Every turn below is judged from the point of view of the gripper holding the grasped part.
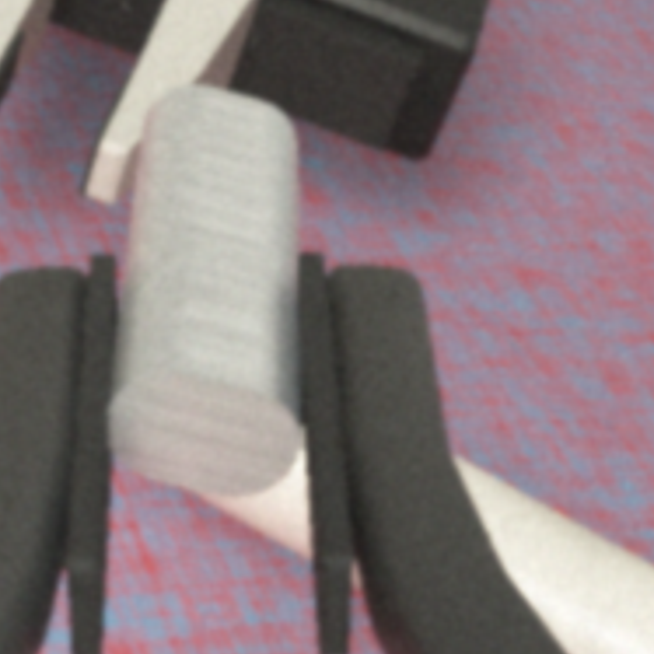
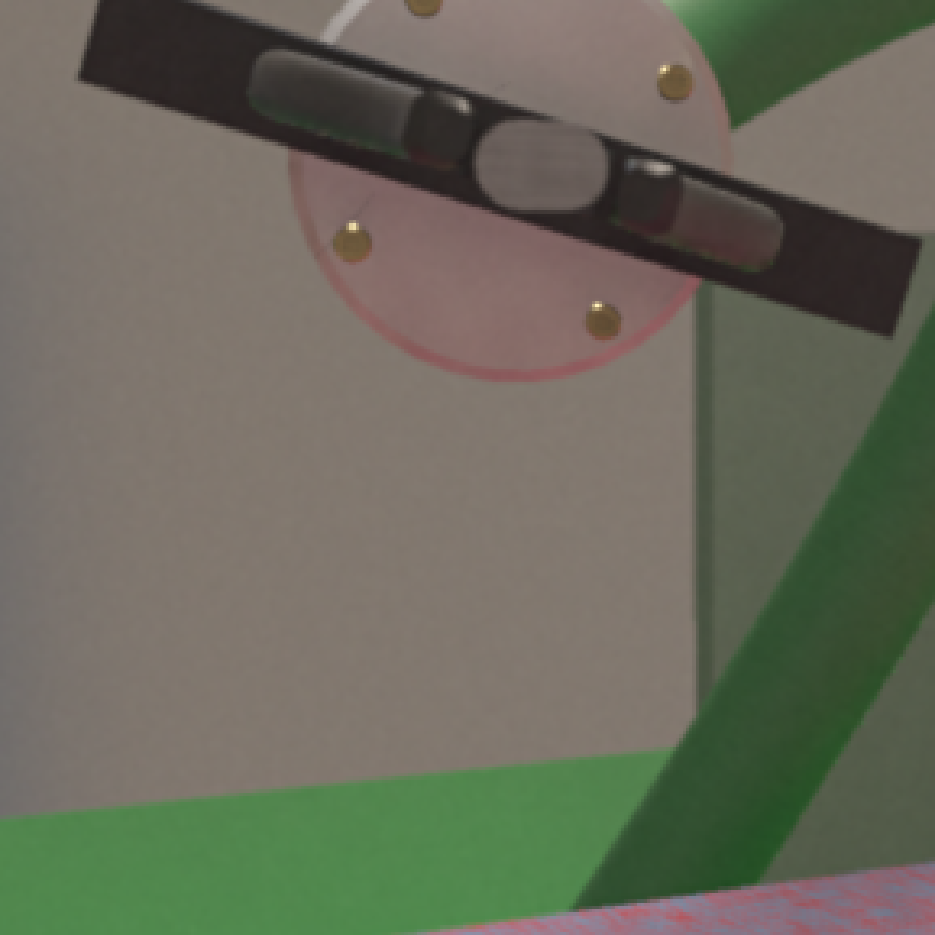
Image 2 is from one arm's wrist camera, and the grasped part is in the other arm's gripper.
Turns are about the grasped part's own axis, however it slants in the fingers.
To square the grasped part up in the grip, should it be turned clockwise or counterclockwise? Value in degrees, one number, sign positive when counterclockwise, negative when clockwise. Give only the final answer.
17
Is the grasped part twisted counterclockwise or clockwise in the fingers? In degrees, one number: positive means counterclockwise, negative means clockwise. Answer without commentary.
-17
